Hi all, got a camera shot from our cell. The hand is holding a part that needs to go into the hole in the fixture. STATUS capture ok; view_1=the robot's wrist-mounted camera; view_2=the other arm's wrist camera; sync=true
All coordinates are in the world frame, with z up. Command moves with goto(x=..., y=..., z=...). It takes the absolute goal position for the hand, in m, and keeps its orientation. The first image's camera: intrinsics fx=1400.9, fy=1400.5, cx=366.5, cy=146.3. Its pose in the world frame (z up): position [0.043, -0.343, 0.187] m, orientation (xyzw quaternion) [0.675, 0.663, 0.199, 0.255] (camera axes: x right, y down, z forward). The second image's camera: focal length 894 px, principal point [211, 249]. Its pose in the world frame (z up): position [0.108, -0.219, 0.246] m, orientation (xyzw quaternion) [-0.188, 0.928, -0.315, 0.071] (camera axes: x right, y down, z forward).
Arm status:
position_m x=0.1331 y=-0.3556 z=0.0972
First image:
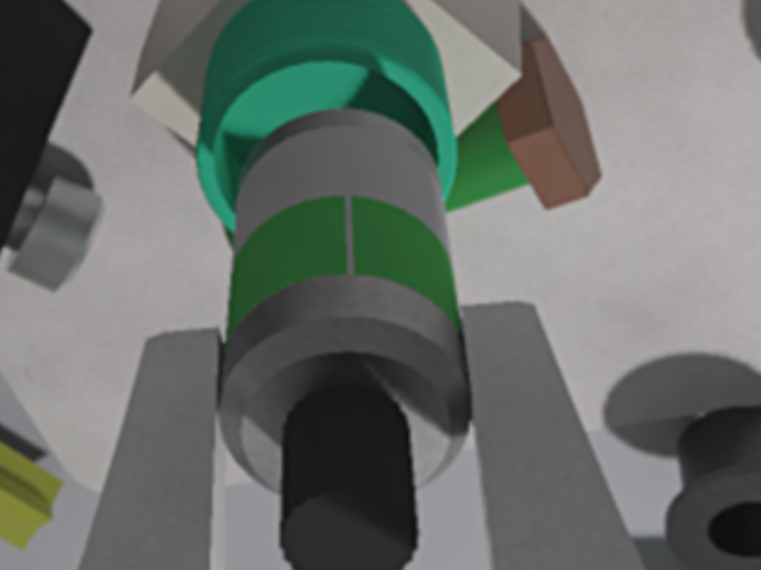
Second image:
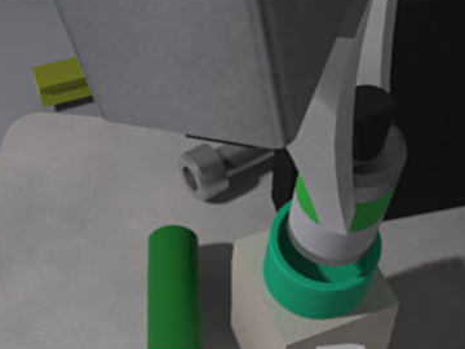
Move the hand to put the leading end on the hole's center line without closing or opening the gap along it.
goto(x=0.1336, y=-0.3570, z=0.0974)
